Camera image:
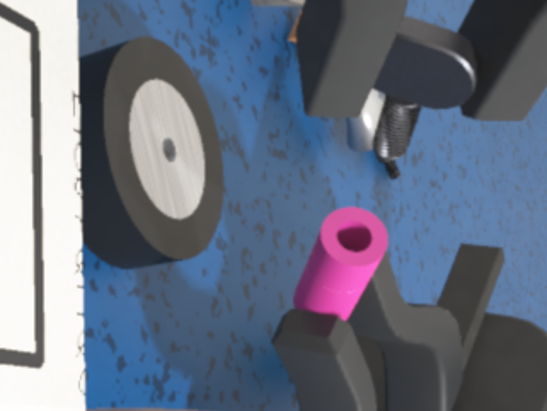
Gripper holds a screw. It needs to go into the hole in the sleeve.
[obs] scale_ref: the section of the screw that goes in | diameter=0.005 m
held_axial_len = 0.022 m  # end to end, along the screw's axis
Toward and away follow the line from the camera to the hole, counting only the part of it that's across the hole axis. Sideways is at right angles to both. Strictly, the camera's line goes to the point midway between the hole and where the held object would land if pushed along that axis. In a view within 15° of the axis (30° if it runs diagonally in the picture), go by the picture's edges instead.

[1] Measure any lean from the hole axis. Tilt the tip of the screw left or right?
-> Left
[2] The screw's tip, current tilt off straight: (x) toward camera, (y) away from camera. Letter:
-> y
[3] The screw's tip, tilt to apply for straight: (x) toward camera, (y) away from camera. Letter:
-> x
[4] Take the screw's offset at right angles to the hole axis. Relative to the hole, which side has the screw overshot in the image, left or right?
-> Left
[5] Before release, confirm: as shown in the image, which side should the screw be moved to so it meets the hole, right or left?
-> Right
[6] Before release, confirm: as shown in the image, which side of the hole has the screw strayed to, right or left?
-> Left
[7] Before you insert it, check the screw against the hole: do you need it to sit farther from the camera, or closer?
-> Farther
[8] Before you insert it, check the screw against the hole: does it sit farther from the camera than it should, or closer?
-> Closer
